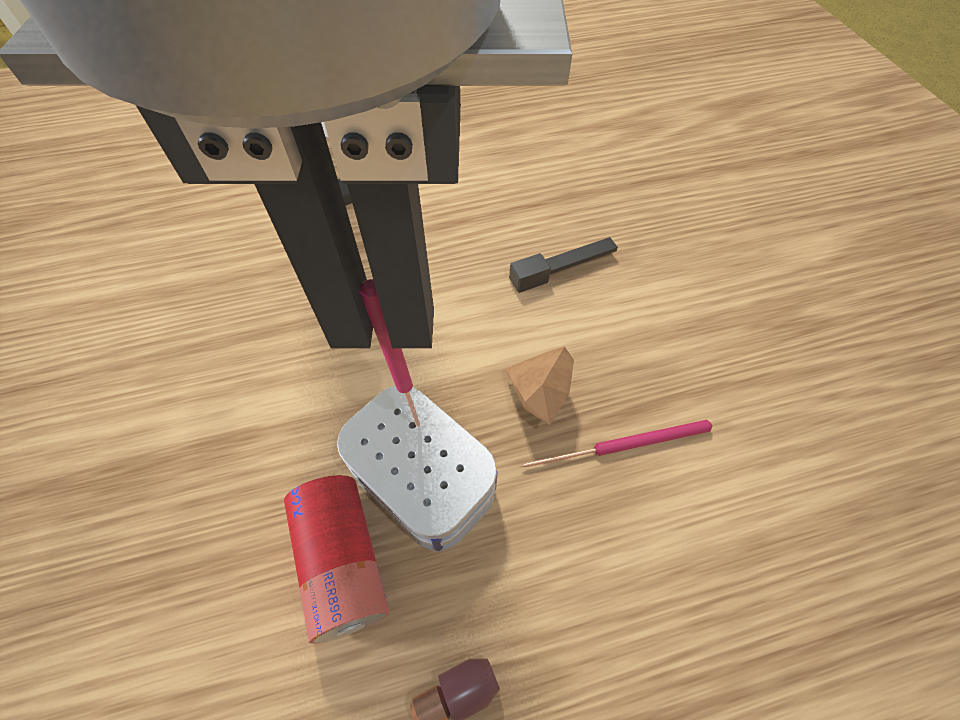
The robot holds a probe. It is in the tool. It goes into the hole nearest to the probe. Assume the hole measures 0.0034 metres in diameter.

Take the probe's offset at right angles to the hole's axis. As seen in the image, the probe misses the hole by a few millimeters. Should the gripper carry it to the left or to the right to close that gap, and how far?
To the left, 2.6 mm

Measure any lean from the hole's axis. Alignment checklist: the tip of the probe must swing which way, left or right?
left

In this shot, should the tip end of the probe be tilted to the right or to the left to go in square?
It should be tilted to the left.

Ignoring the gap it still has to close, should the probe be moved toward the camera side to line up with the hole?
No
